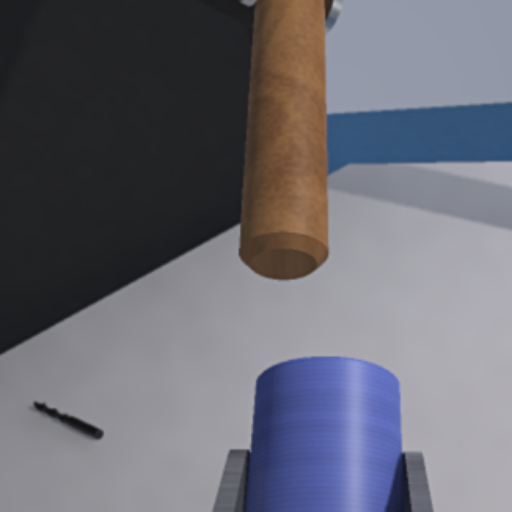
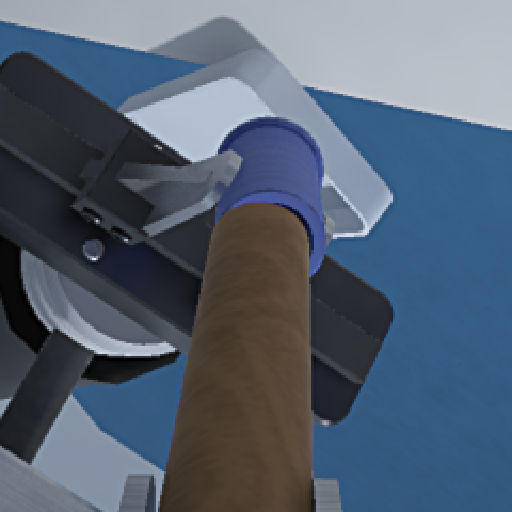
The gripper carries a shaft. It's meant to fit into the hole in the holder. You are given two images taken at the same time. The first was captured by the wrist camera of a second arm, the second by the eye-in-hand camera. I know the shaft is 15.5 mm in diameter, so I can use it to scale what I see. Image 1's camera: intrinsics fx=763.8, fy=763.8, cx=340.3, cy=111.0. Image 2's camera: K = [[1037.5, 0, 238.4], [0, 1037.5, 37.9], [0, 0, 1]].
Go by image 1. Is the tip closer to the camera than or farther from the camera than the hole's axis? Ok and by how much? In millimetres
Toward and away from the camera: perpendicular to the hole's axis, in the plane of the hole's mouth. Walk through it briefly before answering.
Image 1: tip at (283, 264), hole at (327, 383)
Image 2: tip at (260, 241), hole at (270, 242)
Let g be the gap along the axis, d the offset away from image 1's camera, and s the offset to the right in image 1
s ≈ -7.7 mm
In image 1 it looks 19.0 mm out along the axis: 0.94 g - 0.34 d - 0.01 s = 19.0
In image 2 it looks -0.1 mm out along the axis: 0.44 g - 0.74 d + 0.51 s = -0.1
Solving: g = 23.3 mm, d = 8.7 mm
So: 8.7 mm farther
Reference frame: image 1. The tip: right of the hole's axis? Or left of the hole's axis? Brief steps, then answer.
Tip at (283, 264), hole at (327, 383)
Gap along the axis ≈ 23.2 mm
Pushed straight in, it lands at (274, 401)
Its miss has a component of 52.2 px left
Scale that way ≈ 6.76 px/mm
Offset = 52.2 / 6.76 = 7.7 mm
So: left
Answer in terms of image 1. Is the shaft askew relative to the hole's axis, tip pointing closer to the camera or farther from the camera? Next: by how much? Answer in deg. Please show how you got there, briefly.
Tip at (283, 264)
50 mm back along its center line: (288, 52)
If it were straight, that would be at (297, 54)
The difference has a component of 1.9 px closer to the camera
At about 3.26 px/mm, that's 1.9 / 3.26 = 0.6 mm
Its tail end leans asin(0.6 / 50) = 1° that way, so its tip points farther from the camera
So: 1 deg farther
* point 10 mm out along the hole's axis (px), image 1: (329, 317)
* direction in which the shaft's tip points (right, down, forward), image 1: [0.02, 0.78, -0.63]
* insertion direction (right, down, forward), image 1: [-0.01, 0.77, -0.64]
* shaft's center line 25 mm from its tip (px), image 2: (252, 322)
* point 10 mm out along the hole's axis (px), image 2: (270, 268)
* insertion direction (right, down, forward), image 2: [0.02, -0.25, 0.97]
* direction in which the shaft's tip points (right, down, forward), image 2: [0.06, -0.24, 0.97]
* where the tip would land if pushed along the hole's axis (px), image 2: (260, 184)
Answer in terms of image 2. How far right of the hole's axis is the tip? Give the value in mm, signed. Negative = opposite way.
-1.7
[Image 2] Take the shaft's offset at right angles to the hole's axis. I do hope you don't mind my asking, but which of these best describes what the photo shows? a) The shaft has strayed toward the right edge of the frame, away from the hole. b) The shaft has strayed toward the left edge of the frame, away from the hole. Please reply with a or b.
b
